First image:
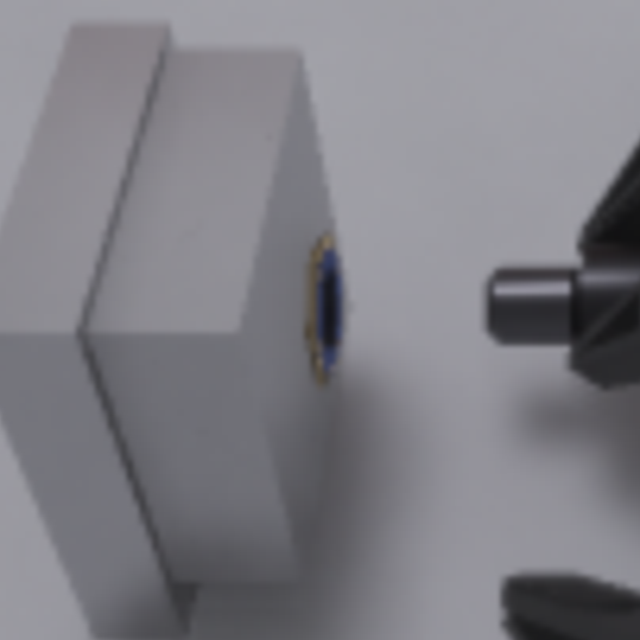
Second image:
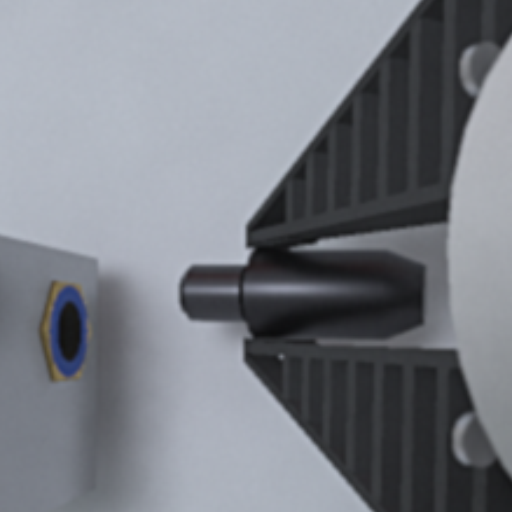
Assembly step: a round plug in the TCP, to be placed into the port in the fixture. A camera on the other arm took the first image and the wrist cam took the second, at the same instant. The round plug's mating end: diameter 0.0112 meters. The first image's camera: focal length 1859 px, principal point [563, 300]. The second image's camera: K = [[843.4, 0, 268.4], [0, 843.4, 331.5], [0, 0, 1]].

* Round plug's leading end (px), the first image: [487, 307]
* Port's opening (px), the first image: [329, 310]
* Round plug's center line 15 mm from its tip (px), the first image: [593, 305]
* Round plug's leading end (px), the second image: [185, 293]
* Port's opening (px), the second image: [69, 331]
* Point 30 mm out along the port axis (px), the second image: [223, 332]
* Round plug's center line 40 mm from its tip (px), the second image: [392, 294]
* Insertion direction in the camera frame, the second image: [-0.98, -0.01, 0.18]
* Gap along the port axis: 20.4 mm
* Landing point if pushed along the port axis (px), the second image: [86, 293]
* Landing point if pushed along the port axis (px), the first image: [344, 305]
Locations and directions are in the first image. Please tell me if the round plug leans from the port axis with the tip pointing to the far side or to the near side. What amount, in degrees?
Far side, 3°
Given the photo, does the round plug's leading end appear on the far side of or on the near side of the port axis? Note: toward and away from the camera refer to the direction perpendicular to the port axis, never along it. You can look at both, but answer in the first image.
Far side
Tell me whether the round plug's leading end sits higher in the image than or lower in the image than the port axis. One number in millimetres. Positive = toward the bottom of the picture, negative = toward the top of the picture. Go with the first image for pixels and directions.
-0.6
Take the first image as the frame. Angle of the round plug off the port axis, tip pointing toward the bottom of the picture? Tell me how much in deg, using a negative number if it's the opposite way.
1
